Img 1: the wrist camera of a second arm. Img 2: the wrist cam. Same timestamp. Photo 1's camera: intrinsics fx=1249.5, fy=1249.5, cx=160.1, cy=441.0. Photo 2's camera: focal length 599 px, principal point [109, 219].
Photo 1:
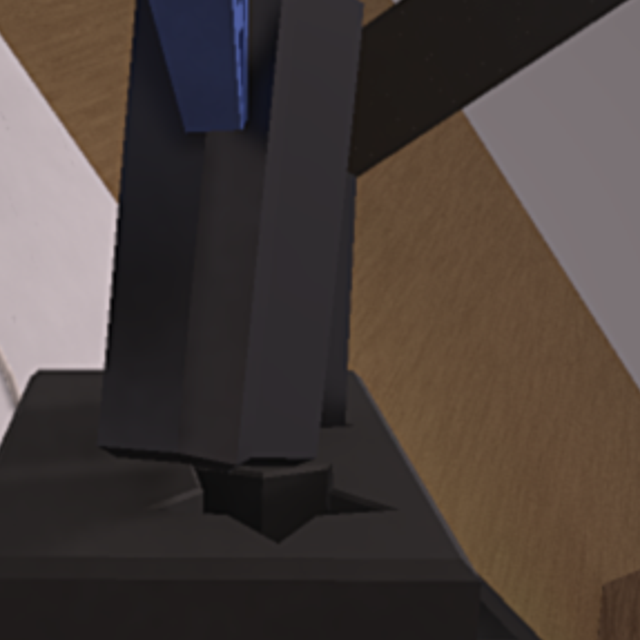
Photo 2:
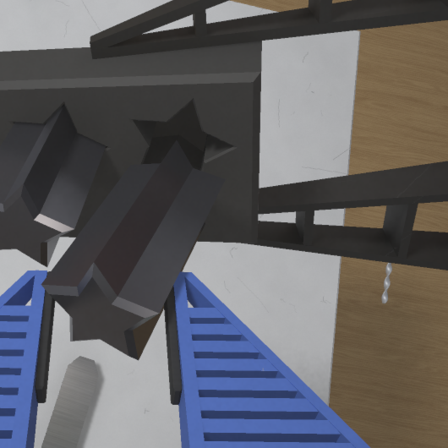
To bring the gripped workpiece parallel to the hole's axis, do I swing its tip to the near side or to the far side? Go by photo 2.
near side

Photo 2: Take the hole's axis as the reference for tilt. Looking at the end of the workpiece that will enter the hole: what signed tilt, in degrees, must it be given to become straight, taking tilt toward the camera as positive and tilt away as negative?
2°

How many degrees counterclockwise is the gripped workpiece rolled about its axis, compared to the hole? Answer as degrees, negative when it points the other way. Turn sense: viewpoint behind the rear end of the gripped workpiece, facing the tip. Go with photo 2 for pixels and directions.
15

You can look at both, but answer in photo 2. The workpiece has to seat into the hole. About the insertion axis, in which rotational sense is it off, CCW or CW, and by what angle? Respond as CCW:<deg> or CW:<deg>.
CCW:15

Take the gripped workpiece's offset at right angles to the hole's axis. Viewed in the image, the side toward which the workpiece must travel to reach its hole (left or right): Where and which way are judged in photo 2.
Left

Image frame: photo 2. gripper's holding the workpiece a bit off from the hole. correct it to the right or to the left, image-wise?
to the left

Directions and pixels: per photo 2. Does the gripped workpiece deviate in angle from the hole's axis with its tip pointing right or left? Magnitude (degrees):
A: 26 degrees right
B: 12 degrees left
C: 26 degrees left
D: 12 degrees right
D

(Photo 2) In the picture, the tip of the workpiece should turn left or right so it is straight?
left

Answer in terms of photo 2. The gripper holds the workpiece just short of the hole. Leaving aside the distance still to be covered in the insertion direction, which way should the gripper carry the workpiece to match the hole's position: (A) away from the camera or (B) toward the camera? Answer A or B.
B

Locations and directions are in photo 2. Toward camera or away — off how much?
7 mm away from the camera.
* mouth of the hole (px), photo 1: [267, 495]
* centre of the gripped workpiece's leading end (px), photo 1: [197, 458]
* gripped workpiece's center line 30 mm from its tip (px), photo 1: [224, 170]
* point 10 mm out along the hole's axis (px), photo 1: [270, 404]
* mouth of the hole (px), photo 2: [178, 147]
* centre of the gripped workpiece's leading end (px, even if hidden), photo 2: [178, 182]
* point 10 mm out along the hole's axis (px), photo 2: [173, 171]
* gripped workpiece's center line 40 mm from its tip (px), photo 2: [115, 287]
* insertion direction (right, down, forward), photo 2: [0.20, -0.64, 0.74]
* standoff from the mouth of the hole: 4 mm
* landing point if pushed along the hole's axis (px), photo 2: [180, 173]
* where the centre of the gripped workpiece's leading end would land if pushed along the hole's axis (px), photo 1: [197, 494]
